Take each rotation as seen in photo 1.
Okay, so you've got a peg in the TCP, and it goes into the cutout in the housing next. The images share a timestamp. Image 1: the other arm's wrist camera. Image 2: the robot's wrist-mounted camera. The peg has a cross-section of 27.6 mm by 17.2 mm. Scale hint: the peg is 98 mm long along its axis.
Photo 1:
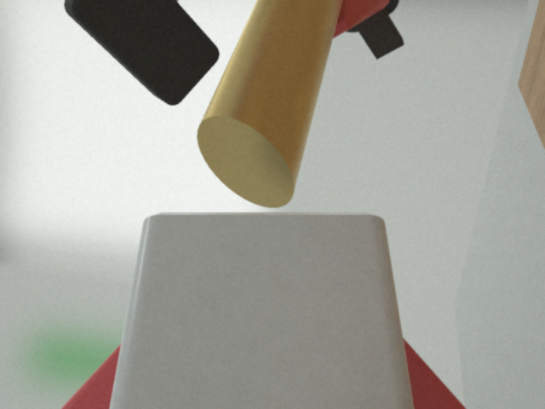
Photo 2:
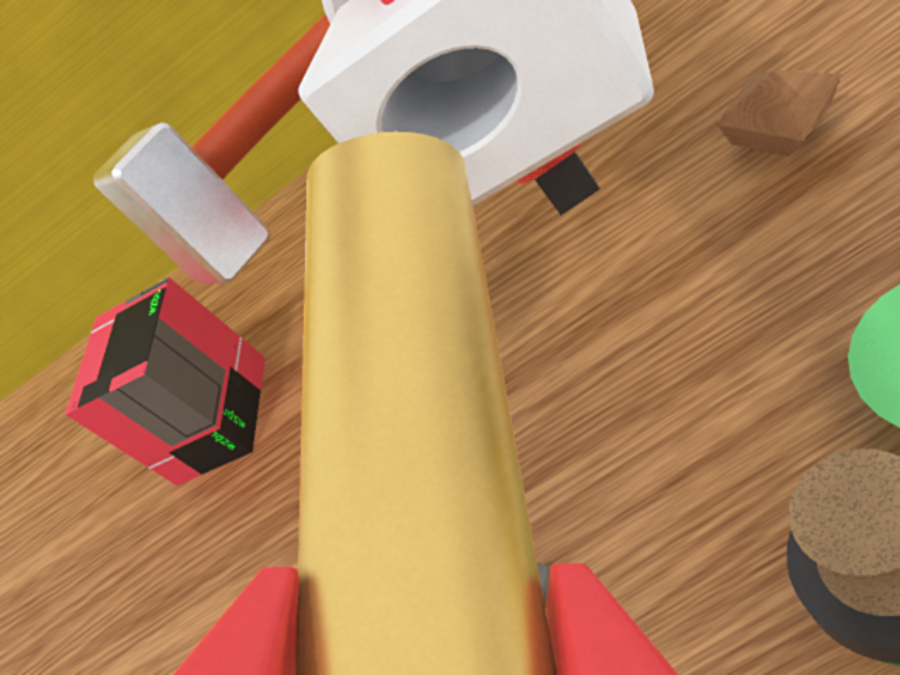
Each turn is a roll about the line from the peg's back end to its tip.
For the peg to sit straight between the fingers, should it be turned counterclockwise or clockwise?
counterclockwise
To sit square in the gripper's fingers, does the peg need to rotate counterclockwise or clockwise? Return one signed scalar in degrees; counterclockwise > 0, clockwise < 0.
+3
